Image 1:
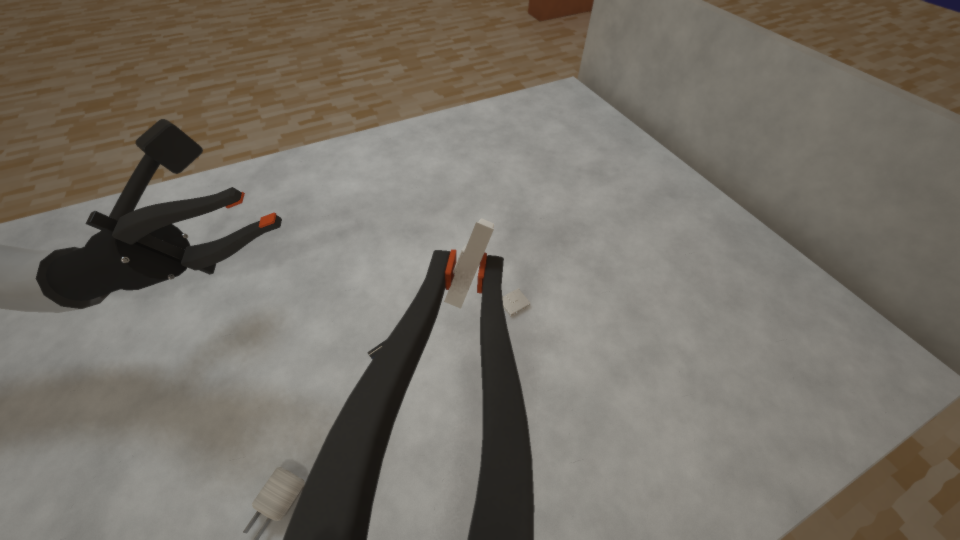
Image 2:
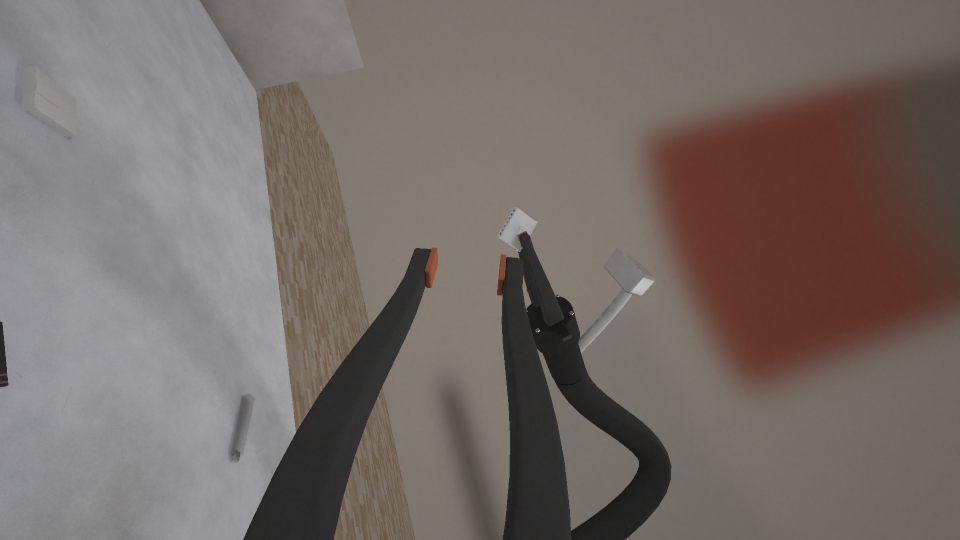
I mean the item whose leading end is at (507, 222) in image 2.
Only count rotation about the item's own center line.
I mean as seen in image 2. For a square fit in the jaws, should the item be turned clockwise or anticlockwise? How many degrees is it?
Clockwise, 17°
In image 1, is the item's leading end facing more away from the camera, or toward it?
Away
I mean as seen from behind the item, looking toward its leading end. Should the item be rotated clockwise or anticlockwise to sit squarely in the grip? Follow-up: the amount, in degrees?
Anticlockwise, 17°
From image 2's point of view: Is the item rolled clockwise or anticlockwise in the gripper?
Anticlockwise
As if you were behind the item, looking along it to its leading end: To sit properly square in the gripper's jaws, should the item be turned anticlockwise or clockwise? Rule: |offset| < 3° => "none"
Anticlockwise
